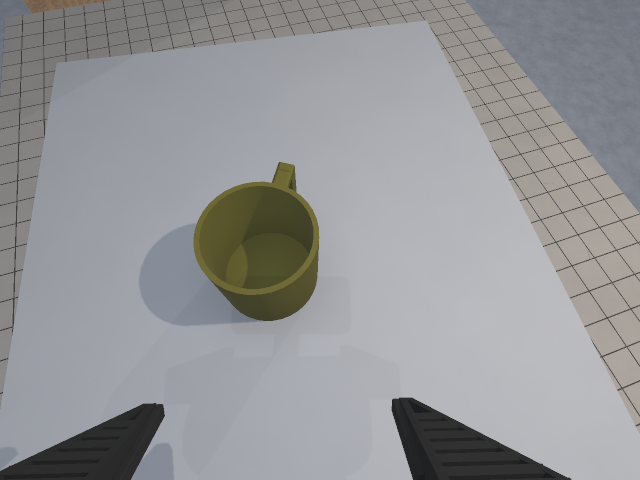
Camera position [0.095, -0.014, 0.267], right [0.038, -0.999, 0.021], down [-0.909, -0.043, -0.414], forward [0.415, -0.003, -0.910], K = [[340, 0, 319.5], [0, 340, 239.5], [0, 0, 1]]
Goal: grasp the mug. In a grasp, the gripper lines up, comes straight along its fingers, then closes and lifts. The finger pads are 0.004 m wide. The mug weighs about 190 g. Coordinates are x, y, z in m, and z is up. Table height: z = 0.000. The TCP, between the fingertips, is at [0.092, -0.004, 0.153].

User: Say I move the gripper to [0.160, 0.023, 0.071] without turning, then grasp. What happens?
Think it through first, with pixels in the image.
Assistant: Open fingertips: [198, 275] and [311, 274]
Their height above the table: 0.071 m
Way in: clear.
The fingers overlap it by 0.008 m from their tips.
They meet a corner or a slope.
That's too steep for friction to hold.
Answer: It slips out as the fingers close.
